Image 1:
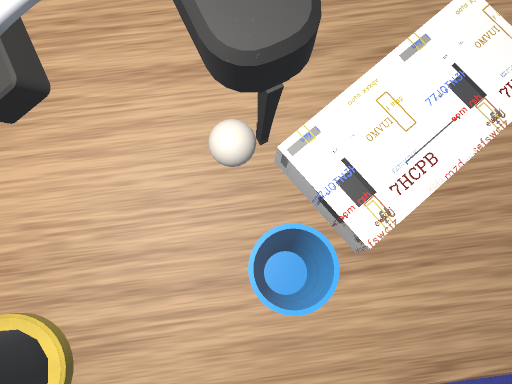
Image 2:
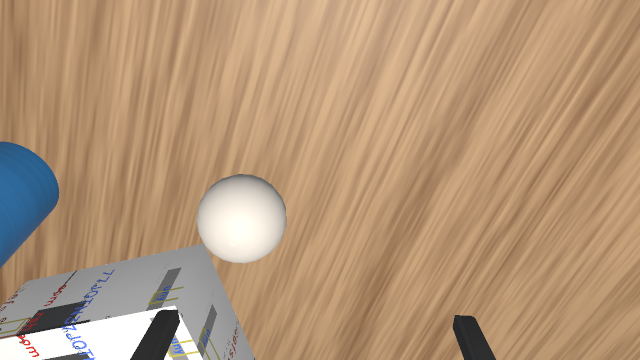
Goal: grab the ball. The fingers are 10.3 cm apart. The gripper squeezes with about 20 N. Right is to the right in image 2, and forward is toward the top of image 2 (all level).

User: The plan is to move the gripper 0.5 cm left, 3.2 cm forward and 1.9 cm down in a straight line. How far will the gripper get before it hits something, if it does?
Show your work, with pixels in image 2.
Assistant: Path of the gripper's tip: (316, 317) to (303, 217)
Height above the table: 6.4 cm to 4.4 cm
Nothing is in the way.
Answer: All the way
